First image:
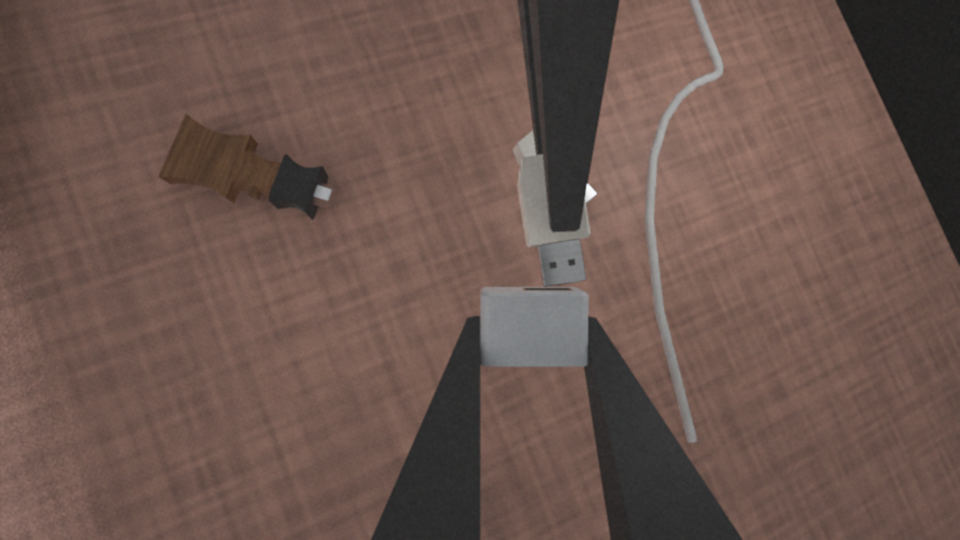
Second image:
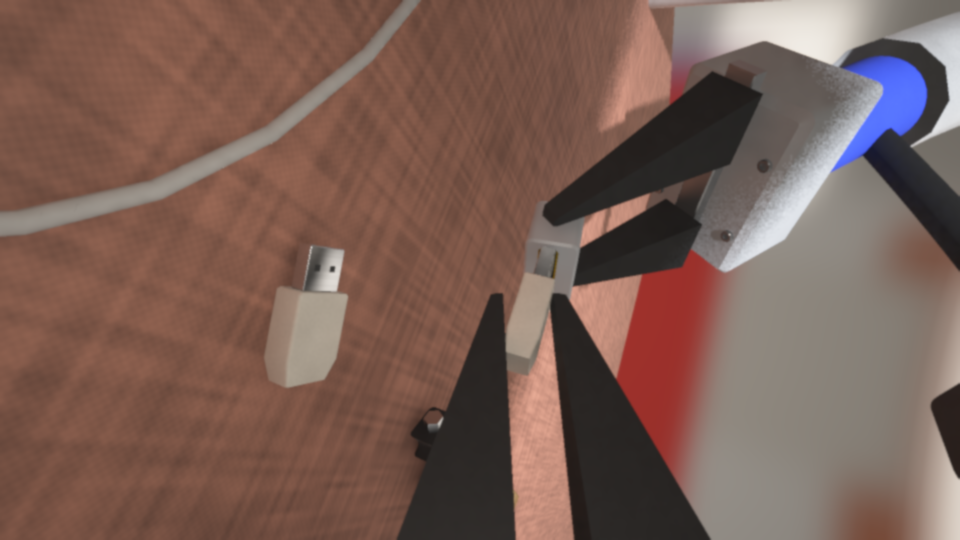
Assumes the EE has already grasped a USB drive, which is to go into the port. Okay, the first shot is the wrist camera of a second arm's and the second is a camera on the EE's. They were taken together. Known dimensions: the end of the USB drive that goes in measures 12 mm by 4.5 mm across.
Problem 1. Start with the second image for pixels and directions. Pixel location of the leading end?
[547, 258]
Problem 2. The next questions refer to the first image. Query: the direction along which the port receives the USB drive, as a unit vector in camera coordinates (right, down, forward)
[0.00, 1.00, 0.06]
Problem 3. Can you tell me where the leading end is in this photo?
[564, 283]
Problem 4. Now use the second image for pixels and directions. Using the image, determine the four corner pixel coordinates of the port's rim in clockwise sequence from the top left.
[540, 249], [556, 252], [552, 278], [537, 275]
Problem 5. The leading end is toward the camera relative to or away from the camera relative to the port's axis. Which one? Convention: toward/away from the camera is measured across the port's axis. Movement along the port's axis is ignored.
toward
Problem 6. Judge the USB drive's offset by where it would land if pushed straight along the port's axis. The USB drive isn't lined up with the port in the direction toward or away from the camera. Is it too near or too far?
Too near
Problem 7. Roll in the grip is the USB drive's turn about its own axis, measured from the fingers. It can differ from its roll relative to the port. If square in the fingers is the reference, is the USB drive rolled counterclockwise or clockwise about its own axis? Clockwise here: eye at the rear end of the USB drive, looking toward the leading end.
counterclockwise
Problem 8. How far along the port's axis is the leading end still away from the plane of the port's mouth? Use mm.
2 mm
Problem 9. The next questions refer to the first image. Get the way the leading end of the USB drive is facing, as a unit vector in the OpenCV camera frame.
[0.15, 0.99, 0.00]
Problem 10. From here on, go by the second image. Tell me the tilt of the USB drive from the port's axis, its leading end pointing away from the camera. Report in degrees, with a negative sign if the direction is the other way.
-9
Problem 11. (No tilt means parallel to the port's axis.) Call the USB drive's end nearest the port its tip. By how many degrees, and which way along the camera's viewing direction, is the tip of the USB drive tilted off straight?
9° toward the camera
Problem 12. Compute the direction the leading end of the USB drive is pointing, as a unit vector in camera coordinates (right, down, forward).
[0.31, -0.81, 0.50]
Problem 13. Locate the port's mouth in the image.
[546, 264]
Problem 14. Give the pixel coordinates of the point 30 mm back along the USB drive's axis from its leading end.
[522, 342]
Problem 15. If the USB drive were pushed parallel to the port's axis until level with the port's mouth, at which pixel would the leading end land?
[548, 254]
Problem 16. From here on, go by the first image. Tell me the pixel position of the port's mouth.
[547, 289]
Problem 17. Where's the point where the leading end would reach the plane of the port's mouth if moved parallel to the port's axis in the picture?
[564, 289]
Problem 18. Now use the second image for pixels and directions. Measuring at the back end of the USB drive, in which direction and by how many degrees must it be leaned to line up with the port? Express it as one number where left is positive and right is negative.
-3°
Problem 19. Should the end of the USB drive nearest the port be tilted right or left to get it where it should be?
left
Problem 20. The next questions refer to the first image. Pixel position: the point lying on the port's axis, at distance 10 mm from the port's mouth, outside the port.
[548, 254]
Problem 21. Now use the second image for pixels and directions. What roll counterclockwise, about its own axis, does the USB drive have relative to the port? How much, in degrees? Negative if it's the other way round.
-2
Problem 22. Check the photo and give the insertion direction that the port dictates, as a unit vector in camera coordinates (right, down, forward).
[0.25, -0.73, 0.64]
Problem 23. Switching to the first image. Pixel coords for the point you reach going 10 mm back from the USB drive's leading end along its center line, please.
[558, 249]
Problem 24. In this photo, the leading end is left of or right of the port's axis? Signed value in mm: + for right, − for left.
5
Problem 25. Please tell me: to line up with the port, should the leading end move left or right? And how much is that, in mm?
left, 5 mm
